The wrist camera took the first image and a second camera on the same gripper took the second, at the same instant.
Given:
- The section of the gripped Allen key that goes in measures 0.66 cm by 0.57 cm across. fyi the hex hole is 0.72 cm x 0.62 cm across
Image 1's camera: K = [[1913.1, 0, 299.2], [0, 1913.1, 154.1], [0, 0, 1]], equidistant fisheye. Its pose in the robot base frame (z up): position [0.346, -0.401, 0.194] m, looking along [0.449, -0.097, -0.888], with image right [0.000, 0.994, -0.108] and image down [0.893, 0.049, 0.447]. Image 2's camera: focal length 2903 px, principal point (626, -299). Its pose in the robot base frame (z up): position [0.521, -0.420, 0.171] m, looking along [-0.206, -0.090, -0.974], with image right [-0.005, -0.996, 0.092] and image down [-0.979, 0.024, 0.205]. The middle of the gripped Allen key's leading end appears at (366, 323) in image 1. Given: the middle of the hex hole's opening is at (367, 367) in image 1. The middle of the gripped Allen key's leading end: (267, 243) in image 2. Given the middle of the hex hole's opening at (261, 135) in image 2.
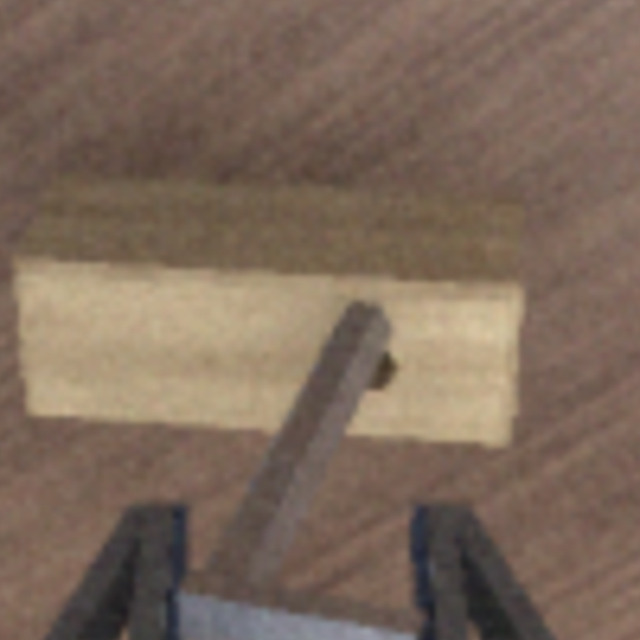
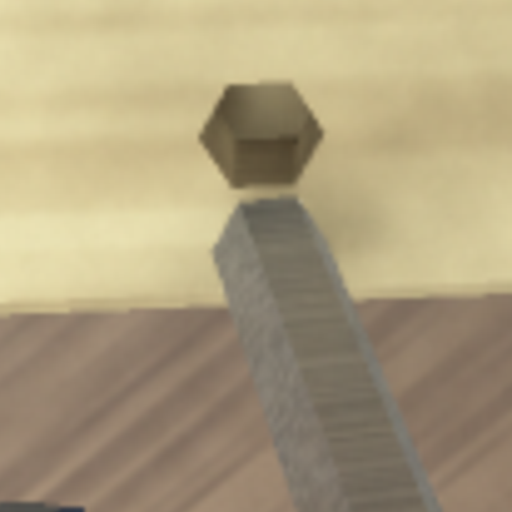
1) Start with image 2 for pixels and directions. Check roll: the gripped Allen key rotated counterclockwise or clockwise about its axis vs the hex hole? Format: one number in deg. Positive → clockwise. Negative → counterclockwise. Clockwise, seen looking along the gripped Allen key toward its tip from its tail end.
0
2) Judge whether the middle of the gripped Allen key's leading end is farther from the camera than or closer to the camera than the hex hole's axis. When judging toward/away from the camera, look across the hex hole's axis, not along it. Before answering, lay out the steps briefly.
Image 2: tip at (267, 243), hex hole at (261, 135)
Image 1: tip at (366, 323), hex hole at (367, 367)
Let g be the gap along the axis, d the offset away from image 2's camera, and s the offset to the right in image 2
s ≈ 0.8 mm
In image 2 it looks 6.0 mm out along the axis: 0.35 g + 0.94 d - 0.01 s = 6.0
In image 1 it looks -4.8 mm out along the axis: 0.55 g - 0.84 d = -4.8
Solving: g = 0.7 mm, d = 6.1 mm
So: farther
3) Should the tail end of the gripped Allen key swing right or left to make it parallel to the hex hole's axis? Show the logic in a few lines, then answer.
Tip at (267, 243)
30 mm back along its center line: (360, 488)
If it were straight, that would be at (250, 489)
The difference has a component of 110.5 px right
At about 21.31 px/mm, that's 110.5 / 21.31 = 5.2 mm
Its tail end leans asin(5.2 / 30) = 10° that way, so its tip points left
So: left
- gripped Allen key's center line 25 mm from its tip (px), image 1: (304, 446)
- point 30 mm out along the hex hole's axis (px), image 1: (344, 530)
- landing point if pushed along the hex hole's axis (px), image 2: (268, 238)
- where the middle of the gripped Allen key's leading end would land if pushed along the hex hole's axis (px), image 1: (367, 320)
